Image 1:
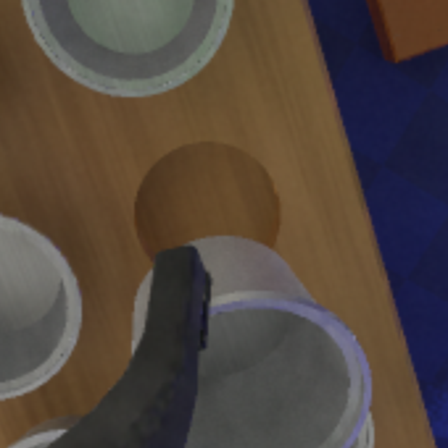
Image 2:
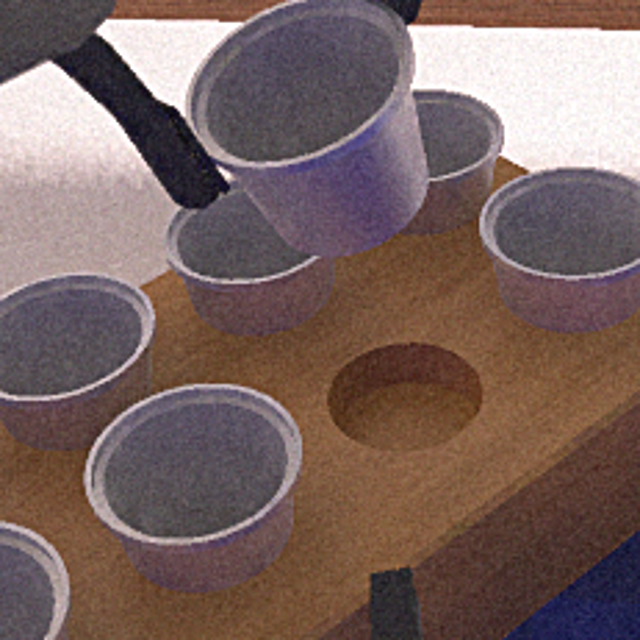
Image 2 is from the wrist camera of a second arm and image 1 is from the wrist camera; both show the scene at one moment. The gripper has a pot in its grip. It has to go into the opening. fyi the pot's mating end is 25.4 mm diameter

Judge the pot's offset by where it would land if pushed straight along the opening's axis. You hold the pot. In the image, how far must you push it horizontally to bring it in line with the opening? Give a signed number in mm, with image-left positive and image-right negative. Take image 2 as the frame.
-5.4 mm
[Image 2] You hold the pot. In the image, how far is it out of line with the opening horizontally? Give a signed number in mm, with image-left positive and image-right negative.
+5.4 mm
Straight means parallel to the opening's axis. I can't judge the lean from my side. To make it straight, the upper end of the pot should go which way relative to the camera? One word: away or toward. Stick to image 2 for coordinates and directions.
away
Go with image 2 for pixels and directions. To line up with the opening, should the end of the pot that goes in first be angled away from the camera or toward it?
toward
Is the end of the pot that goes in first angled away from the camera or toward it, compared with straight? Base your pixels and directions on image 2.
away
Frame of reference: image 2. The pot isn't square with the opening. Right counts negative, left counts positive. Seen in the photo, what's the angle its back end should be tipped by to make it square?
-13°
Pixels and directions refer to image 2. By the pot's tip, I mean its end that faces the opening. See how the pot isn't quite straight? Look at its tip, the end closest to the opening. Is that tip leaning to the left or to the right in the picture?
Right
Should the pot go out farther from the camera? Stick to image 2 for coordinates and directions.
Yes
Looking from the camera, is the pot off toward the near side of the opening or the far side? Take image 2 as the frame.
Near side
